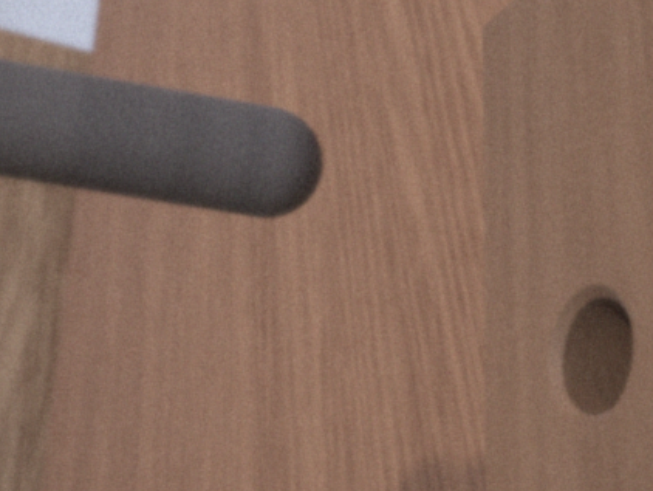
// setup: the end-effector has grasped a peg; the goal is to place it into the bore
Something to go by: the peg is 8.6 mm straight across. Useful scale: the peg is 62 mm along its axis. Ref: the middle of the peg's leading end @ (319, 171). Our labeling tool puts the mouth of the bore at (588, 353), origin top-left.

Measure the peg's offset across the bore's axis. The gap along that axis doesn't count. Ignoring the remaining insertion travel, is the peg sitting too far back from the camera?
Yes.
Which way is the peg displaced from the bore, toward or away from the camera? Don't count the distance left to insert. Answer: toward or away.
away
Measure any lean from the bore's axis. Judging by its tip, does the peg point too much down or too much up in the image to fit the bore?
up
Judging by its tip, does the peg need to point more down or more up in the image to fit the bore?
down
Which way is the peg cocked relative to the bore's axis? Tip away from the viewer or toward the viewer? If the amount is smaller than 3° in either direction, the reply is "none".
toward
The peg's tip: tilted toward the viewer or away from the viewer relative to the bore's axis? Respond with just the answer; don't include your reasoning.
toward
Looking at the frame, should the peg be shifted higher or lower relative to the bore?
Lower
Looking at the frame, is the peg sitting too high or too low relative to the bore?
Too high
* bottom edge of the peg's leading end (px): (315, 196)
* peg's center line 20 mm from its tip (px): (62, 128)
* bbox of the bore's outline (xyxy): [553, 295, 626, 413]
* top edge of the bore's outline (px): (600, 295)
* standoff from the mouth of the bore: 21.6 mm
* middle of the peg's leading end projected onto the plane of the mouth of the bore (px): (563, 231)
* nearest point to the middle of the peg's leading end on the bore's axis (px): (324, 295)
